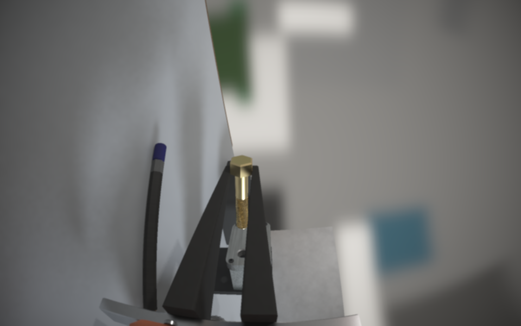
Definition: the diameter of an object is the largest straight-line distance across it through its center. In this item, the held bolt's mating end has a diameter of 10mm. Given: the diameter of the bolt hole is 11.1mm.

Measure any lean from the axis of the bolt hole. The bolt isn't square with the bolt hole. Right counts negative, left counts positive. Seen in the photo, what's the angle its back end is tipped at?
-4°
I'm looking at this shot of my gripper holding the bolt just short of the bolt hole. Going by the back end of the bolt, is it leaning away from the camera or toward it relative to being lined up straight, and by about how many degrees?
Toward the camera, 9°
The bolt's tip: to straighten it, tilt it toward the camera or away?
Toward, by 9°.
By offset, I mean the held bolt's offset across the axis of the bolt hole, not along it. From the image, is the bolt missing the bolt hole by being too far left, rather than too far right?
No
